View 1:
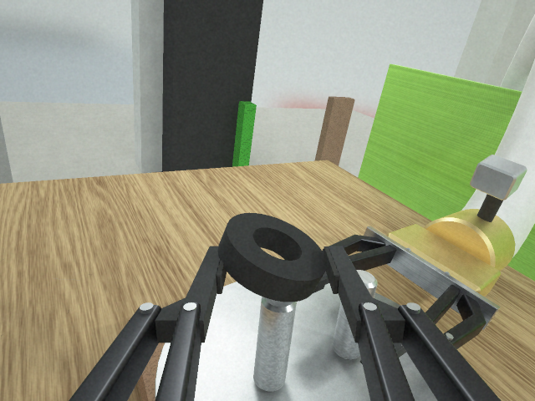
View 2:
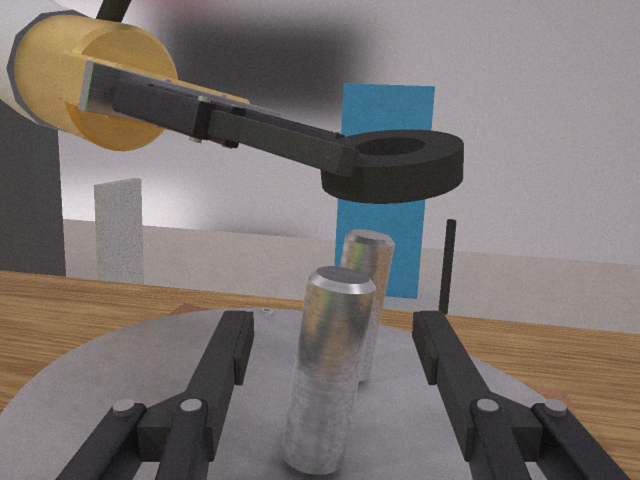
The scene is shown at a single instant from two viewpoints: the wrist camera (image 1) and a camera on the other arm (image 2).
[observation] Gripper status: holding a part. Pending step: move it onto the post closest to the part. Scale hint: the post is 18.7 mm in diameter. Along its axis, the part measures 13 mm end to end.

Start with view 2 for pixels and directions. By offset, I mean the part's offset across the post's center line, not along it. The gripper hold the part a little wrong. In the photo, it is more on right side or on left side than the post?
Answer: Right side
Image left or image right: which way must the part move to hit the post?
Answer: Image left
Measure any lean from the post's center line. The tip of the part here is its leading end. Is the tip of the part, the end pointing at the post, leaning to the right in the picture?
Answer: Yes
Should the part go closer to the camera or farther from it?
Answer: Closer
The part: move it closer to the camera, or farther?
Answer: Closer
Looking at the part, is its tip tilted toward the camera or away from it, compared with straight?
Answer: away
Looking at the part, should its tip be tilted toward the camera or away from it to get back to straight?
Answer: toward
